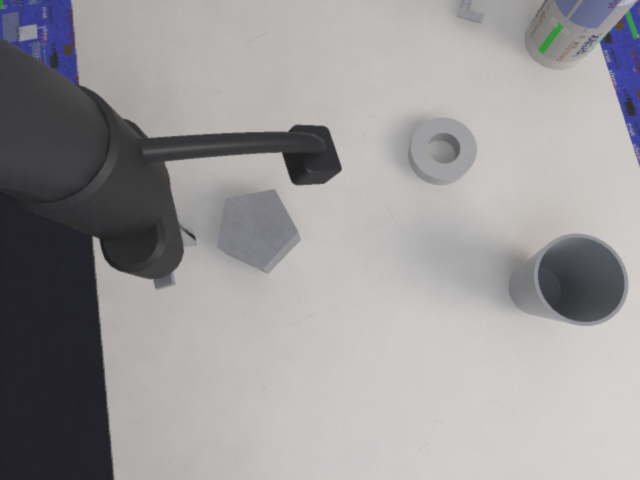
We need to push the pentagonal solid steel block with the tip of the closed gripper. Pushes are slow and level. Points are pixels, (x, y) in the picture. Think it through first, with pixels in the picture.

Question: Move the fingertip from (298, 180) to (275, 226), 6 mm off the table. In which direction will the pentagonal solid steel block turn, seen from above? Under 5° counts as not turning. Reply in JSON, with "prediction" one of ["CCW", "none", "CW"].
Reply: Center of mass: (258, 231)
Looking along the push, its line passes 10 mm left of the center of mass.
Pushing on the left turns it clockwise.
Answer: {"prediction": "CW"}
